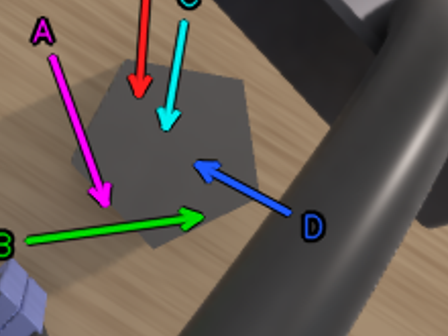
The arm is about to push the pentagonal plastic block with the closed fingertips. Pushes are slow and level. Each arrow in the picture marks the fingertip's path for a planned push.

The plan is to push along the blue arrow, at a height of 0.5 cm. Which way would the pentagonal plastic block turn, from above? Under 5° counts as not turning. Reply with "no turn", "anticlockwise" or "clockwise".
no turn
